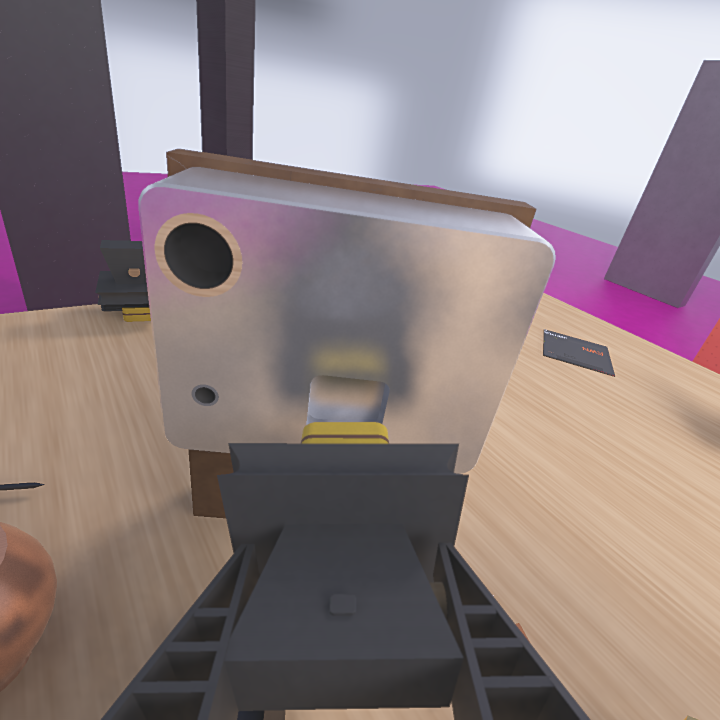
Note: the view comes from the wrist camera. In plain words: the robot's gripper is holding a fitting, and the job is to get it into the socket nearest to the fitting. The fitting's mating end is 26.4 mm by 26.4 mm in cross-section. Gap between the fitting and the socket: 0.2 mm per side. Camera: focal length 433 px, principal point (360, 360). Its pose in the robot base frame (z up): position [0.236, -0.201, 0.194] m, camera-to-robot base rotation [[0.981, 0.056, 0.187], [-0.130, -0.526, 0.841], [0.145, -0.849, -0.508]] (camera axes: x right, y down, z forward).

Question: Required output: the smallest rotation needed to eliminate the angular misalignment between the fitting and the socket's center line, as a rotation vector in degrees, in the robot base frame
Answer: [0, 0, 0]
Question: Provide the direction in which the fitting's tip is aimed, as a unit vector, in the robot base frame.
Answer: [0.11, 0.99, 0.00]
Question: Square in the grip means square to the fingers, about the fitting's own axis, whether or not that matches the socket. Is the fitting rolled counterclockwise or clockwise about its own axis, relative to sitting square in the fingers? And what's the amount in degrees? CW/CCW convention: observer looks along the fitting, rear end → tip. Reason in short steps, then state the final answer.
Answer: Across its tip, its midline runs from (306, 452) to (383, 452)
Square in the fingers, that would run from (306, 452) to (383, 452)
So it's rolled about 0°
Answer: 0°
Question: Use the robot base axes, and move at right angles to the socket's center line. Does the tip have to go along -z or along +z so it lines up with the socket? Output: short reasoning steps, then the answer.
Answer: Move right ≈ 0.3 mm, along [0.99, -0.11, 0.12]
Move farther from the camera ≈ -5.3 mm, along [0.12, -0.01, -0.99]
z: 0.3 × 0.12 + -5.3 × -0.99 = 5.3 mm
Answer: +z
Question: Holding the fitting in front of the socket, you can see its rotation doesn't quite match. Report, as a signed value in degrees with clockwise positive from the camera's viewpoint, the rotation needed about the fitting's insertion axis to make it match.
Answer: +7 degrees
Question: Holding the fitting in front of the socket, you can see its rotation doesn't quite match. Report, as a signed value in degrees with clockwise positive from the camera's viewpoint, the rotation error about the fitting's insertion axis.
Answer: -7 degrees
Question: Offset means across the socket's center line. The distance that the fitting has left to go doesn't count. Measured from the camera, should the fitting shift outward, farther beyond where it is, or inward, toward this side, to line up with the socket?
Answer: Inward
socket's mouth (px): (346, 410)
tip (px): (345, 452)
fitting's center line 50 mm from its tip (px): (343, 607)
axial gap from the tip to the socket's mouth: 15.3 mm
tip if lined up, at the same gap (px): (346, 439)
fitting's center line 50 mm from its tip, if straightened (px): (343, 607)
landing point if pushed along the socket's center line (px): (345, 422)
